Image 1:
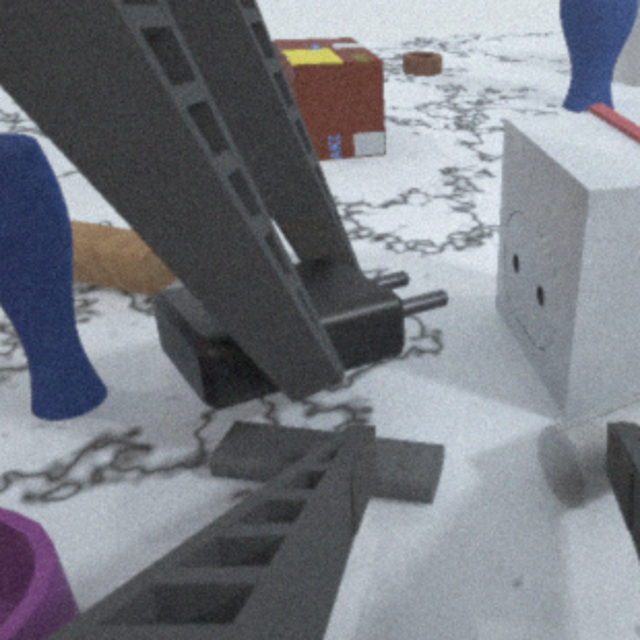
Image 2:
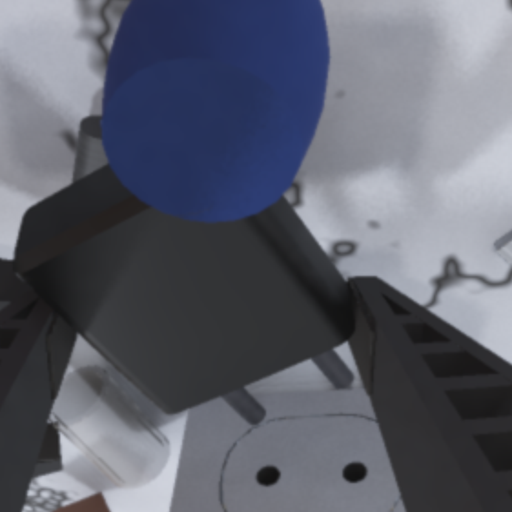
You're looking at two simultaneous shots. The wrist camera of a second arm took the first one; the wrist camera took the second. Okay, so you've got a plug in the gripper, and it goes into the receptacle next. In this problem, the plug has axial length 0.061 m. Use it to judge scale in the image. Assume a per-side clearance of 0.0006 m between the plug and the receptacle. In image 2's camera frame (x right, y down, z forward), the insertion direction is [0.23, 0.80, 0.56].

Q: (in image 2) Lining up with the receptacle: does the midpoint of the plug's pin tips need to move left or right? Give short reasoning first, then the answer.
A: Tip at (300, 399), receptacle at (311, 474)
Gap along the axis ≈ 27.6 mm
Pushed straight in, it lands at (320, 473)
Its miss has a component of 8.8 px right
Scale that way ≈ 4.63 px/mm
Offset = 8.8 / 4.63 = 1.9 mm
=> Left
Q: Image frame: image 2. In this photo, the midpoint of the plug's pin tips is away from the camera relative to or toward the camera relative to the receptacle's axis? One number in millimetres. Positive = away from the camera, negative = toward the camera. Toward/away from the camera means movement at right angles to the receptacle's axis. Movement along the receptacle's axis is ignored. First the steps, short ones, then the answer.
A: Image 2: tip at (300, 399), receptacle at (311, 474)
Image 1: tip at (425, 287), receptacle at (527, 279)
Let g be the gap along the axis, d the offset away from image 2's camera, and s the offset to the right in image 2
s ≈ 1.9 mm
In image 2 it looks 14.6 mm out along the axis: 0.54 g + 0.84 d - 0.01 s = 14.6
In image 1 it looks 26.6 mm out along the axis: 0.94 g + 0.08 d + 0.32 s = 26.6
Solving: g = 27.7 mm, d = -0.4 mm
=> -0.4
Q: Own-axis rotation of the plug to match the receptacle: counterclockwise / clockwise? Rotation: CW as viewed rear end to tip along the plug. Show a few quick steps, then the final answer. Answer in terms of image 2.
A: Across its tip, its midline runs from (248, 420) to (354, 377)
Matched to the receptacle, that would run from (248, 413) to (355, 385)
So it's rolled about 9° counterclockwise
=> Clockwise
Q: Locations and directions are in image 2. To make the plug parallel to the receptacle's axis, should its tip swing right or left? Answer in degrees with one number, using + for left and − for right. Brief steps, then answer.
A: Tip at (300, 399)
50 mm back along its center line: (151, 233)
If it were straight, that would be at (247, 202)
The difference has a component of 102.7 px left
At about 6.47 px/mm, that's 102.7 / 6.47 = 15.9 mm
Its rear end leans asin(15.9 / 50) = 19° that way, so its tip points right
=> 19
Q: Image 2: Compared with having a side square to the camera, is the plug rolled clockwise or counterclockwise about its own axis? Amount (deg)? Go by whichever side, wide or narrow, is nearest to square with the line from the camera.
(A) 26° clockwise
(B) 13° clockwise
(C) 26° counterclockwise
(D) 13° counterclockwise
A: A
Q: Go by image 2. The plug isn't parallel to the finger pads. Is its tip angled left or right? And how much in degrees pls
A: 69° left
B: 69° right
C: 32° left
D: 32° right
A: D
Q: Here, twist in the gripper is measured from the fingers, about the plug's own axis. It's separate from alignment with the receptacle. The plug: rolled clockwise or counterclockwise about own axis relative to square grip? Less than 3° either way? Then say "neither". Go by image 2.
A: neither
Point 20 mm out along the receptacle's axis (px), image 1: (455, 287)
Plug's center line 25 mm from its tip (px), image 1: (335, 309)
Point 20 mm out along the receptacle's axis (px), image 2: (296, 422)
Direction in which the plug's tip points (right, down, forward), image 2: [0.53, 0.70, 0.49]
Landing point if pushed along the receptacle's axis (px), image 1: (525, 275)
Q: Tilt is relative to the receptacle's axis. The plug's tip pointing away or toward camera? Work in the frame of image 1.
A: away
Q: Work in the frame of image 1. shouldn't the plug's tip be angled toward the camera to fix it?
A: yes
